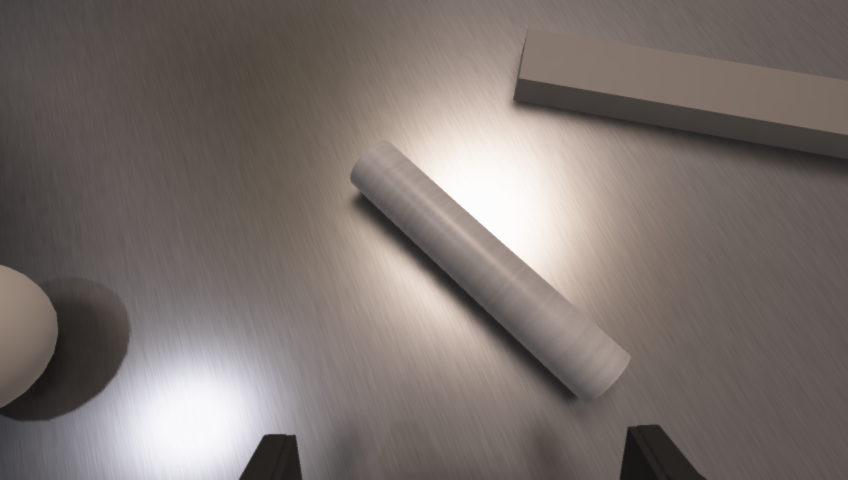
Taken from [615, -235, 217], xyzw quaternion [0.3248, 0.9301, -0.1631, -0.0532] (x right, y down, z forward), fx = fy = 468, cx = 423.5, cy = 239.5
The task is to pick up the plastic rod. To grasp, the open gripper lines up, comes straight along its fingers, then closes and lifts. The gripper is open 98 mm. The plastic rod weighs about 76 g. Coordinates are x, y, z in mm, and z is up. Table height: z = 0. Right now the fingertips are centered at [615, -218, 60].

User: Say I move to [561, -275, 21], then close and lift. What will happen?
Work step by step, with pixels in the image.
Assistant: Open fingertips: [353, 254] and [576, 249]
Their height above the table: 21 mm
Way in: clear.
The fingers overlap it by 17 mm from their tips.
They meet a corner or a slope.
That's too steep for friction to hold.
Answer: It slips out of the fingers as they lift.
